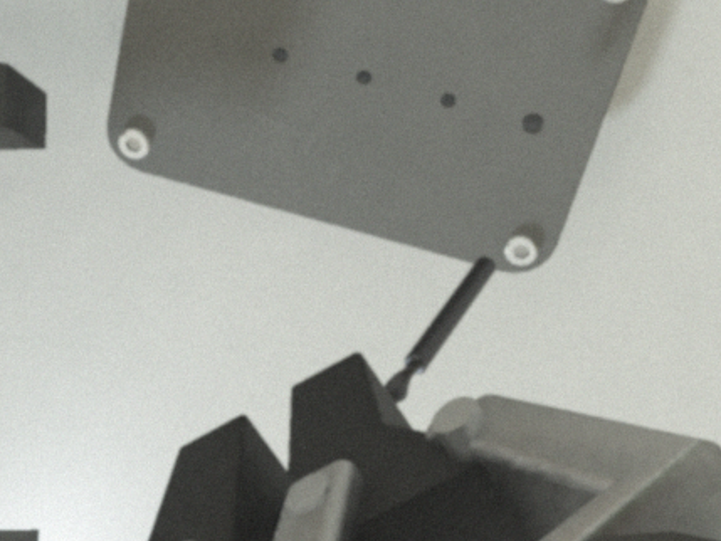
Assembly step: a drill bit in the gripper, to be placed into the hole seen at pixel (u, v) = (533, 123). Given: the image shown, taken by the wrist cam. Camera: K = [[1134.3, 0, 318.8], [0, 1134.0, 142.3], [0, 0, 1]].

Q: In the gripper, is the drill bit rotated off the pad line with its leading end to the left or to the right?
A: right
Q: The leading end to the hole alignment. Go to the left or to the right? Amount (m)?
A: 0.0079 m right
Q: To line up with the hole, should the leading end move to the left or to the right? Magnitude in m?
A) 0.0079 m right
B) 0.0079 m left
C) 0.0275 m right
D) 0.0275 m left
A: A
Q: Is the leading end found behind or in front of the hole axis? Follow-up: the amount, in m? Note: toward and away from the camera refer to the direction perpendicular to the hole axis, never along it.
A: 0.0154 m behind
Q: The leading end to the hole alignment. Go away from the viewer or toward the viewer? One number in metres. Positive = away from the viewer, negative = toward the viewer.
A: -0.0154
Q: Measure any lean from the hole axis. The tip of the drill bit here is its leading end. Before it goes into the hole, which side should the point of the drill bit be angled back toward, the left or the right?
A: It should be angled back toward the left.
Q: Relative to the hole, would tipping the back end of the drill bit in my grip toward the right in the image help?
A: Yes
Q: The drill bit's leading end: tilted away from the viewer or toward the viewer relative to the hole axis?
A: toward
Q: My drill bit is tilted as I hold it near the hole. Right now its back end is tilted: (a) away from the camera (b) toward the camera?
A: a
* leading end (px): (486, 264)
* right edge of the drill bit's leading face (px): (497, 266)
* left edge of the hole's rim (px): (521, 124)
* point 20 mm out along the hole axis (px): (538, 176)
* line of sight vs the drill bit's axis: 39°
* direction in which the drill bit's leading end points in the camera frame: [0.48, -0.42, 0.77]
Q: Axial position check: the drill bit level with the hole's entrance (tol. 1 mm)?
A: no
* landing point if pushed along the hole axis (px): (486, 214)
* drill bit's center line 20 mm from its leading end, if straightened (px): (486, 337)
